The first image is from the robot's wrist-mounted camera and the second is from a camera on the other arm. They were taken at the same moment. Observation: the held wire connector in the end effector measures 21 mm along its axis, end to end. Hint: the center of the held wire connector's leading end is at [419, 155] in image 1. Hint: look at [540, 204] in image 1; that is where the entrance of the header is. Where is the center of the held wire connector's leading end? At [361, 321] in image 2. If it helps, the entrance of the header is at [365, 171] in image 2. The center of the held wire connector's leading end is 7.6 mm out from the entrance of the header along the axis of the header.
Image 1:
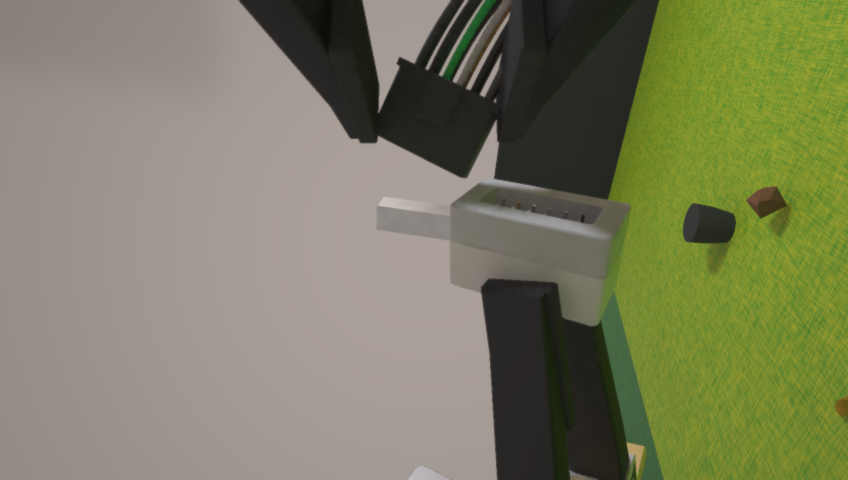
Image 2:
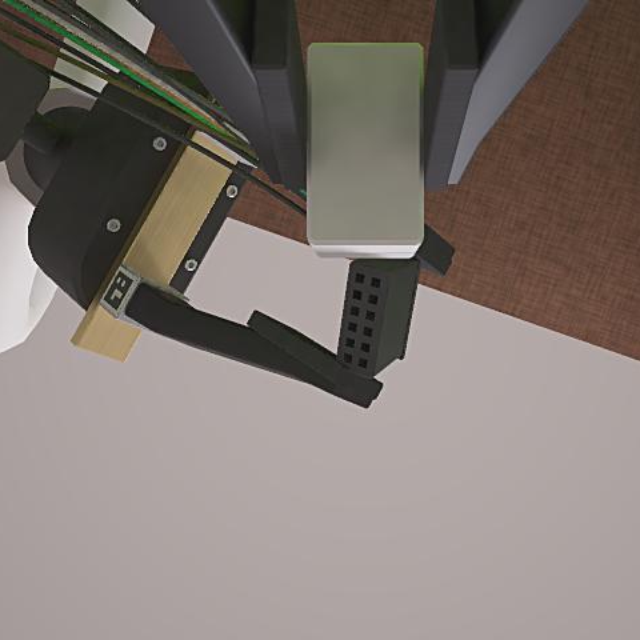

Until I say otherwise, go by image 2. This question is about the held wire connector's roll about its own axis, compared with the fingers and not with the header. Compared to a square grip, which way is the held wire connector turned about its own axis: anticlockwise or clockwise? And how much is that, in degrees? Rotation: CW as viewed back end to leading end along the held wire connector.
clockwise, 12°

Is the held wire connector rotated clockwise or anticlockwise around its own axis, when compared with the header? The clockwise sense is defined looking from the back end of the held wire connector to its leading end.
anticlockwise

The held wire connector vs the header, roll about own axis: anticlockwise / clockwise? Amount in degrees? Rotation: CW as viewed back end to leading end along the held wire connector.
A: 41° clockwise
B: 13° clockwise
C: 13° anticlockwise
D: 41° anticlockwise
C

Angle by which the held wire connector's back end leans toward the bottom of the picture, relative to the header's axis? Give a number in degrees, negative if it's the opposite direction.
-16

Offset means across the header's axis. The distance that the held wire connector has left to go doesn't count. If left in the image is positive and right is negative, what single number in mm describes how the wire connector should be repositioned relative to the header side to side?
-1.0 mm

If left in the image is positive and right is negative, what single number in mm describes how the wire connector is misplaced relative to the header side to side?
+1.0 mm

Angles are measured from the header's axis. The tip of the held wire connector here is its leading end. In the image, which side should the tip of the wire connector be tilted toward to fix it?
Right

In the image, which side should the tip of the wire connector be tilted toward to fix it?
Right

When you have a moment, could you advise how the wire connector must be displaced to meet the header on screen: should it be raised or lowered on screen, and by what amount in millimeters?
Raised, 34.8 mm

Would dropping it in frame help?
No

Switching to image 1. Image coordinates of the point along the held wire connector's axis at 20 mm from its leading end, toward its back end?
[451, 87]

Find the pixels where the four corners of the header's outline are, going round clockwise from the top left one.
[478, 201], [496, 186], [604, 207], [592, 225]

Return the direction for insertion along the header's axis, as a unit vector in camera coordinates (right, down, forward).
[0.01, 0.89, 0.46]

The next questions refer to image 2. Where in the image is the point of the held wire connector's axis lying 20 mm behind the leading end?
[393, 302]

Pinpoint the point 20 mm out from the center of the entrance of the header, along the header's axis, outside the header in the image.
[365, 189]

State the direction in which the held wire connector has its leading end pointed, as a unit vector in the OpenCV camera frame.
[-0.42, 0.25, -0.87]

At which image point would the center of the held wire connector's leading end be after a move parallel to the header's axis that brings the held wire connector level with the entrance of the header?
[361, 320]

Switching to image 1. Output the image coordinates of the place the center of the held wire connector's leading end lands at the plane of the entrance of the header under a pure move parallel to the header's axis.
[419, 181]
